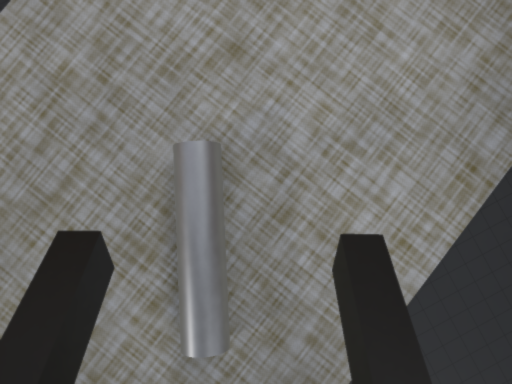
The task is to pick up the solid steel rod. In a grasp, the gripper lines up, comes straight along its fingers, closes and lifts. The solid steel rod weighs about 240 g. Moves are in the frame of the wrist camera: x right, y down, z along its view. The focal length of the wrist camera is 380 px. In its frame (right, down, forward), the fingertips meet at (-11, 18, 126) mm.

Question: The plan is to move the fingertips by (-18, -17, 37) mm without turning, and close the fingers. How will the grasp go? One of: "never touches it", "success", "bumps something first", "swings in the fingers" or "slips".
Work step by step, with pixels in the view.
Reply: Open fingertips: (102, 194) and (276, 196)
Their height above the table: 14 mm
Way in: clear.
The fingers overlap it by 19 mm from their tips.
Width at the pads: 21 mm
Once gripped, the pads press on it about 10° from head-on.
Weight: about 240 g
Center of mass: (201, 245)
The pads can hold that.
Answer: success

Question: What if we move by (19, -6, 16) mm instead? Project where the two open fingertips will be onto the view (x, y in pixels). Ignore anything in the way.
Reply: (176, 224) and (376, 227)

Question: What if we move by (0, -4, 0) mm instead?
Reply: (109, 234) and (335, 237)

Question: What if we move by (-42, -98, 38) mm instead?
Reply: (46, 7) and (219, 10)

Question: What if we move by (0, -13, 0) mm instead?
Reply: (110, 208) and (336, 210)

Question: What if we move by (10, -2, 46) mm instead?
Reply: (170, 227) and (336, 229)

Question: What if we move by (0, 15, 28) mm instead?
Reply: (135, 274) and (321, 276)
